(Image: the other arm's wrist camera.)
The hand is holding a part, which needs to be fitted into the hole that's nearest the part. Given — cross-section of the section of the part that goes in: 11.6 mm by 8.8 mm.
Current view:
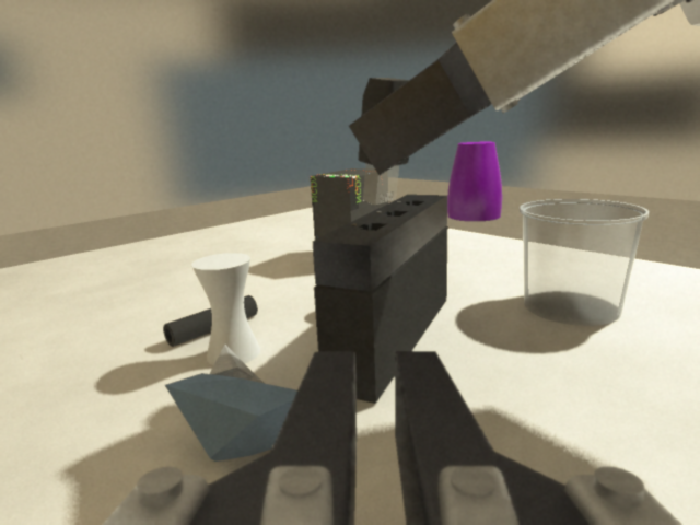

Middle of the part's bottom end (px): (379, 200)
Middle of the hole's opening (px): (374, 226)
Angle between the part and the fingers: 51°
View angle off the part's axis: 73°
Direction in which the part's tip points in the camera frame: [-0.07, 0.91, 0.41]
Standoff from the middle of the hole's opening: 9 mm
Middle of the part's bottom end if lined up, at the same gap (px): (373, 202)
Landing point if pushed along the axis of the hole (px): (380, 224)
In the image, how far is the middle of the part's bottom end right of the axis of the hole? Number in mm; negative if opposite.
2
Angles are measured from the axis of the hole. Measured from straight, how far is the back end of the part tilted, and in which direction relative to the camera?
7°, toward the camera
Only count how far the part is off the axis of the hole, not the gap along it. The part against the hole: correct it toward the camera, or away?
toward the camera
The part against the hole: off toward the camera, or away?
away
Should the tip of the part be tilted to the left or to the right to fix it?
The tip should be tilted to the right.
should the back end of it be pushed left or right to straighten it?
left
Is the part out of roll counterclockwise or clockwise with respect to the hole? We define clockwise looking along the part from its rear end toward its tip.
Clockwise
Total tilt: 10°
